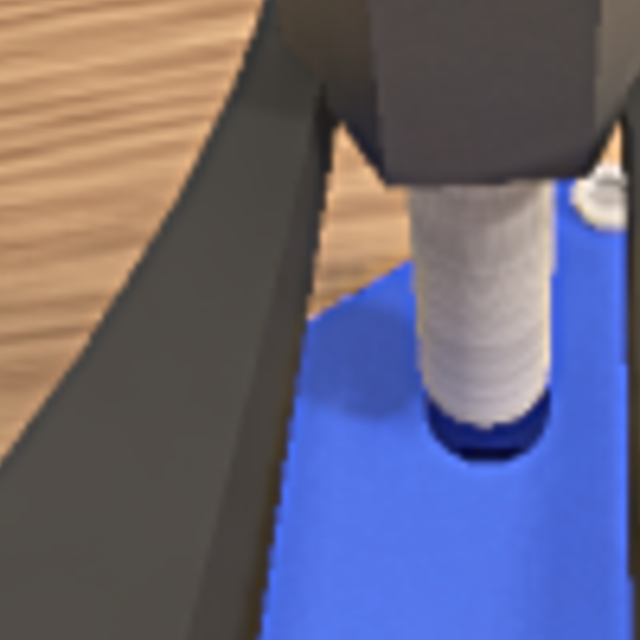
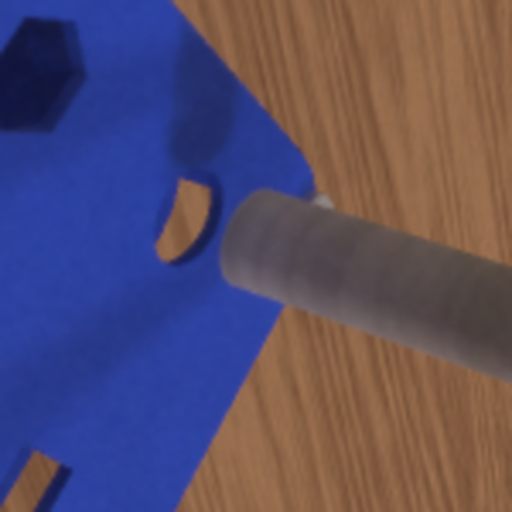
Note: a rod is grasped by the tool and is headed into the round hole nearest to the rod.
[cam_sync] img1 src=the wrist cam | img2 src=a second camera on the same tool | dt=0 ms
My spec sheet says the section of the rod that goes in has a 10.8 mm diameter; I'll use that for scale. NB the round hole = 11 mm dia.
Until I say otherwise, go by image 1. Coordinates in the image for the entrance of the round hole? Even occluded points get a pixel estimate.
(486, 403)
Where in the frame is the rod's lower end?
(484, 362)
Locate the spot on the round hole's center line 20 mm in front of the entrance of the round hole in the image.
(482, 303)
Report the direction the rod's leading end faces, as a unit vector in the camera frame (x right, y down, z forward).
[0.07, 0.61, 0.79]
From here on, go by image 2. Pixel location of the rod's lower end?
(253, 237)
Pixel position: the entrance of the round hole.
(189, 217)
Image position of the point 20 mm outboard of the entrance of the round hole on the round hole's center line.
(340, 266)
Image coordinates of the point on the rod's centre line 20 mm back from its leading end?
(410, 290)
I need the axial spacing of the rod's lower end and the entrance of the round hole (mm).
9
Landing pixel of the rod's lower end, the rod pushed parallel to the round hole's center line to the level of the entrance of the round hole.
(189, 216)
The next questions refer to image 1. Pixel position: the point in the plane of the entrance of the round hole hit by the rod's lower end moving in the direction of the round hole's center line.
(486, 404)
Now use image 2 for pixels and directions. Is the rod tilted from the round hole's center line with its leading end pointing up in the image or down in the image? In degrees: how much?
0°
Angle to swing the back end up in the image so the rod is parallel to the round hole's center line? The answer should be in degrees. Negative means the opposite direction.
0
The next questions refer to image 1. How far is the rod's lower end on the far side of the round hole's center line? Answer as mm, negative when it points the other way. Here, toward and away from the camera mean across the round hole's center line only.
0
